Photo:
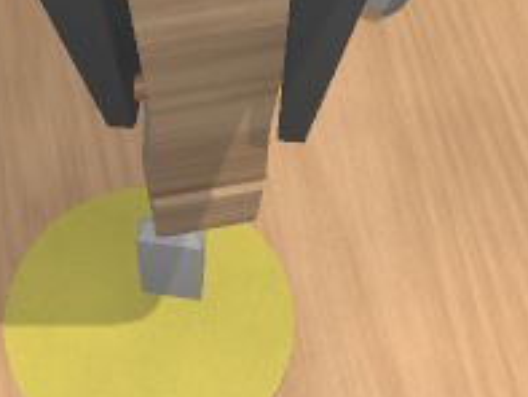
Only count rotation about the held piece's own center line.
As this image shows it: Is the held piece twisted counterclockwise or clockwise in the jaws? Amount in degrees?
17 deg counterclockwise
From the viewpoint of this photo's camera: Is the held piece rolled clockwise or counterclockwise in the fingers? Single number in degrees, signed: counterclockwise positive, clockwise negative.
17
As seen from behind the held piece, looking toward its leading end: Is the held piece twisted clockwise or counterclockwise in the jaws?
counterclockwise
